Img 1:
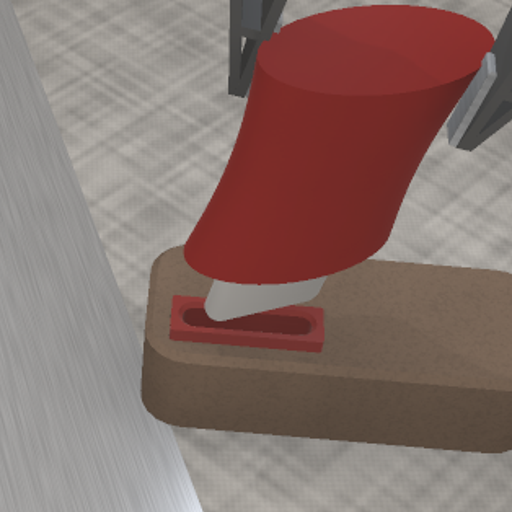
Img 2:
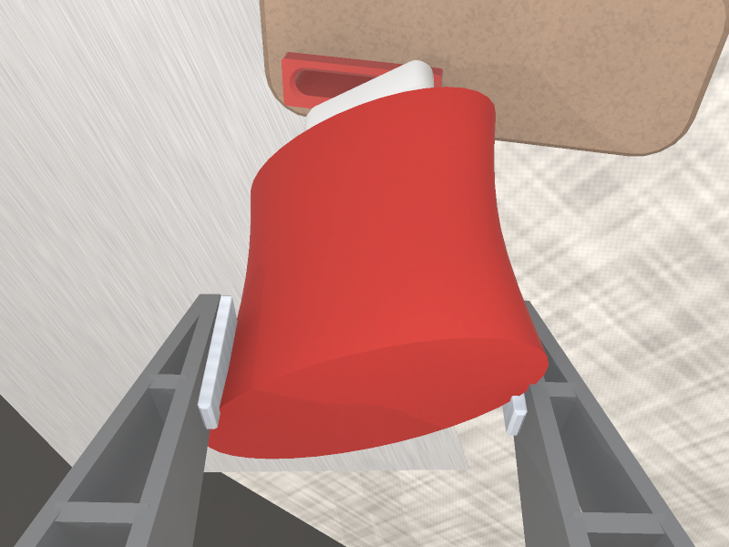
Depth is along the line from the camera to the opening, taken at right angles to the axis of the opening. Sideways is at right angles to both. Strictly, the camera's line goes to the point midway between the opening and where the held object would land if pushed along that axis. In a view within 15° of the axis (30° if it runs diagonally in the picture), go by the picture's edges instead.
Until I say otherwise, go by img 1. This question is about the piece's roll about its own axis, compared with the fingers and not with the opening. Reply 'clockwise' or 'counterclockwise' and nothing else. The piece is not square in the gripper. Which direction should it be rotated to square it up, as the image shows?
clockwise

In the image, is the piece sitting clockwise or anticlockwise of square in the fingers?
anticlockwise

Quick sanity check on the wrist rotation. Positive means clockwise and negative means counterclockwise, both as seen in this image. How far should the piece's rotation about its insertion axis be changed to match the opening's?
29°

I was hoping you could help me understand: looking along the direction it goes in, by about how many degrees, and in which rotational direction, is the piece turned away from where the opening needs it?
29° counterclockwise

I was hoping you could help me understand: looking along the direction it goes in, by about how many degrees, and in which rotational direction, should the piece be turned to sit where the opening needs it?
29° clockwise

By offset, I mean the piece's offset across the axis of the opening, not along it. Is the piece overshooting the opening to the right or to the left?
right

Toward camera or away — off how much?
1.7 mm away from the camera.

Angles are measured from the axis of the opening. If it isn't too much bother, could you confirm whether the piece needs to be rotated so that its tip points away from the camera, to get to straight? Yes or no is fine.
No

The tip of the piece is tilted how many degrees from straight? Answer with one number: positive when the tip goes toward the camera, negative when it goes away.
-5°

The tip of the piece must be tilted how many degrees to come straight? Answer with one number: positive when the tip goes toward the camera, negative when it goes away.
+5°

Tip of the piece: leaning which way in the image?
Left
